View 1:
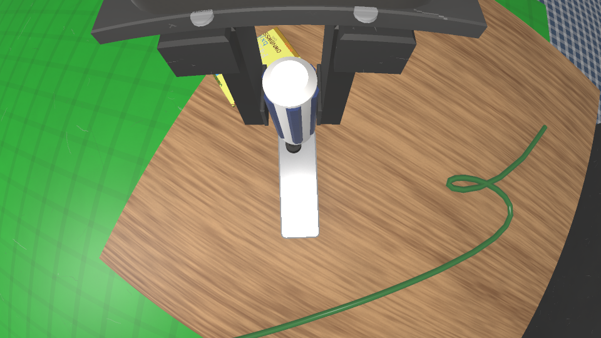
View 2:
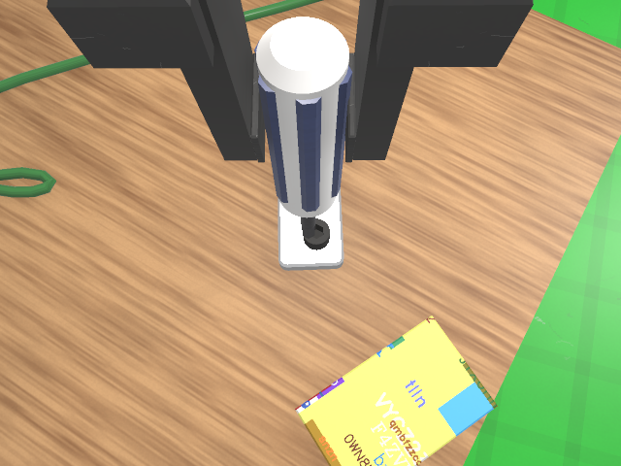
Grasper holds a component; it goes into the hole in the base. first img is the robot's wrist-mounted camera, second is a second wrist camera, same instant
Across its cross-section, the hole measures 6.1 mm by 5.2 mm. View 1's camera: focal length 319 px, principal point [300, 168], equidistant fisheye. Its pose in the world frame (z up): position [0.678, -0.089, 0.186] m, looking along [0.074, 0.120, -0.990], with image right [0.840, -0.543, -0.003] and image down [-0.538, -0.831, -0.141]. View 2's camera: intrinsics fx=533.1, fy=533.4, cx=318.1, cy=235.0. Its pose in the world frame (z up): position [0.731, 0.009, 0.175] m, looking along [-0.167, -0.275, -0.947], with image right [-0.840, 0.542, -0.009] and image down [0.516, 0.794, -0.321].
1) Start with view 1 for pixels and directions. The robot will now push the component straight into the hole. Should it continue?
Not yet. Shift the component 2.9 mm left and 0.5 mm down in the image. Then slide it straight in.
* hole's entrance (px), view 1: [293, 143]
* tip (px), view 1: [297, 142]
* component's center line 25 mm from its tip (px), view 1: [296, 133]
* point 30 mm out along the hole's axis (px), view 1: [292, 131]
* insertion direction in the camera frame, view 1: [0.00, 0.14, 0.99]
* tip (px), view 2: [308, 232]
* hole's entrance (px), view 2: [316, 231]
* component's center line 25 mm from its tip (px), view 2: [307, 206]
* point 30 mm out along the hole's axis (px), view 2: [315, 200]
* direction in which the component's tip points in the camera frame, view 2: [-0.01, 0.34, 0.94]
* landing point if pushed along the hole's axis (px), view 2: [308, 232]
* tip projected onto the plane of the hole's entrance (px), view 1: [297, 142]
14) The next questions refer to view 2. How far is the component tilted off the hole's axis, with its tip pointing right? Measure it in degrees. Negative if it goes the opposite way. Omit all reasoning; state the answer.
-1
